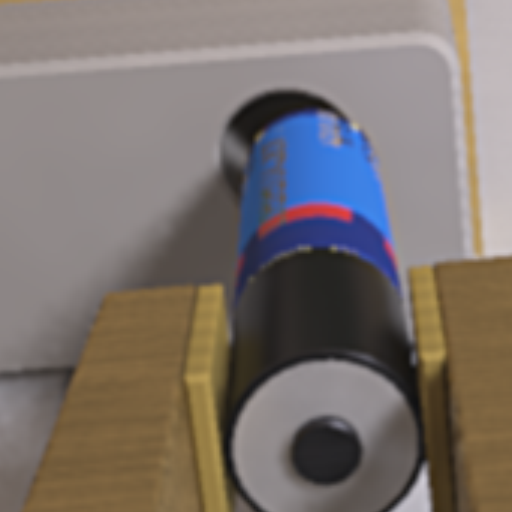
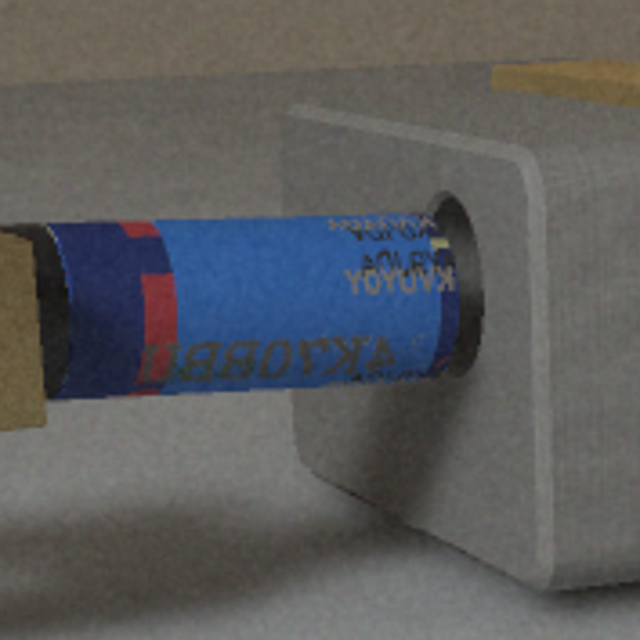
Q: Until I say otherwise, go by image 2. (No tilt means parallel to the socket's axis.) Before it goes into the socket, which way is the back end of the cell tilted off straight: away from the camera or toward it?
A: The back end is tilted 4° toward the camera.
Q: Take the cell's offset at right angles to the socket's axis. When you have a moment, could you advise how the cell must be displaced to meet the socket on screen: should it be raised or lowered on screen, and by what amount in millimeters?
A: Raised, 1.2 mm
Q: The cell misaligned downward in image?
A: Yes
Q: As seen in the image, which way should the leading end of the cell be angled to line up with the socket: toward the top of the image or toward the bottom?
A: top
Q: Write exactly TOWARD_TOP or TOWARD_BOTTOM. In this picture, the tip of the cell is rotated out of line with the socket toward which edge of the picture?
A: TOWARD_BOTTOM
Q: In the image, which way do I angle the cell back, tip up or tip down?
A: Tip up
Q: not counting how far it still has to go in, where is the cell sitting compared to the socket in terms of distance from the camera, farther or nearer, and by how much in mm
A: nearer, 3.4 mm
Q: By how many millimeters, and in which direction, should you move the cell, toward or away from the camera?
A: 3.4 mm away from the camera
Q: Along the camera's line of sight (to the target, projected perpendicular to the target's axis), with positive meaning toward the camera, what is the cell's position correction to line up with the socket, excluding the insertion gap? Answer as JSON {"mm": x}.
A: {"mm": -3.4}
